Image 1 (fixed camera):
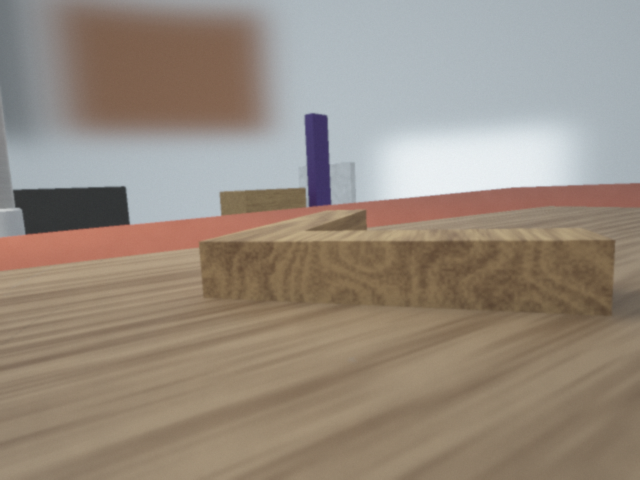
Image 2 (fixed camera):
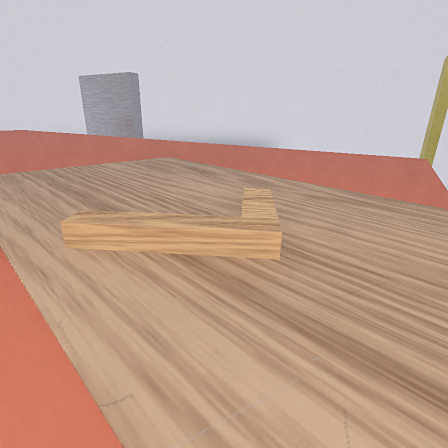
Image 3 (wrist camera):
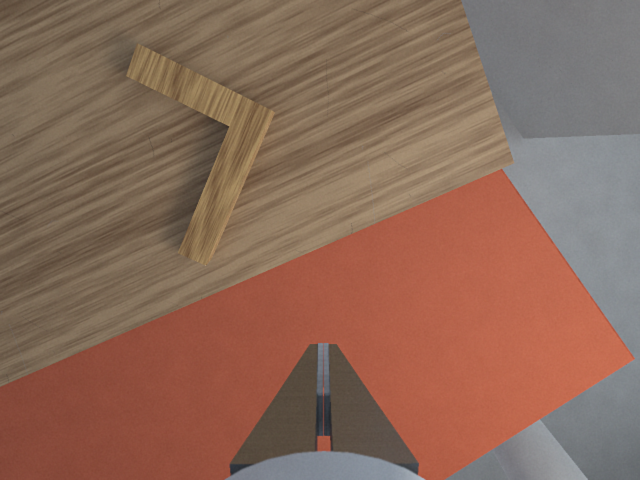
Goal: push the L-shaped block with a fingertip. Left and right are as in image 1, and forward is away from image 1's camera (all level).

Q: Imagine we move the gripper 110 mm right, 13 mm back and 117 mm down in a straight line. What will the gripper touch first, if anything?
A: Nothing
